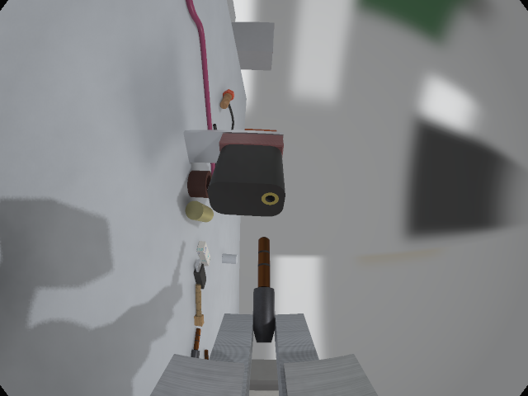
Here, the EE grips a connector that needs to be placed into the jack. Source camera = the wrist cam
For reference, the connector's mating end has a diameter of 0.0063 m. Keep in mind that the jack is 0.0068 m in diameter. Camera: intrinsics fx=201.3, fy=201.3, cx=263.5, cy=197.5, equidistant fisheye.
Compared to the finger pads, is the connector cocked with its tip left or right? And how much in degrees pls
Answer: 0°
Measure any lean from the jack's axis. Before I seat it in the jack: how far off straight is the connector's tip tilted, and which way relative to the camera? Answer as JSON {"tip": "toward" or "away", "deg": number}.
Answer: {"tip": "toward", "deg": 3}
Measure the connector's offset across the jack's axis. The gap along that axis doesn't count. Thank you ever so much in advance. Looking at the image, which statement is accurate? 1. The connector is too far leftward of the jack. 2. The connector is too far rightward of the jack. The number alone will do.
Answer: 1
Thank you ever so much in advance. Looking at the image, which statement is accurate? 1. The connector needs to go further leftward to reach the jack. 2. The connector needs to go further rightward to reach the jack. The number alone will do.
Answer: 2
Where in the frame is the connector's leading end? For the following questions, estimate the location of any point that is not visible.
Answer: (263, 238)
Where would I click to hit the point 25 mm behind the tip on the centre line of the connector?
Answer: (263, 280)
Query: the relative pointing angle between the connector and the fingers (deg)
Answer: 48
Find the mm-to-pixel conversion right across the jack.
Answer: 1.5
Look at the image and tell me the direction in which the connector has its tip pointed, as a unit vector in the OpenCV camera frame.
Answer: [0.00, -0.74, 0.67]
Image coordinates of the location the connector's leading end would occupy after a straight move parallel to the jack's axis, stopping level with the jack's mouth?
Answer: (264, 197)
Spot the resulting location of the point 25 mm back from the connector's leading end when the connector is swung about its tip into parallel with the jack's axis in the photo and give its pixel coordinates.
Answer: (263, 279)
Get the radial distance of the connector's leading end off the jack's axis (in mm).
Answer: 3.9
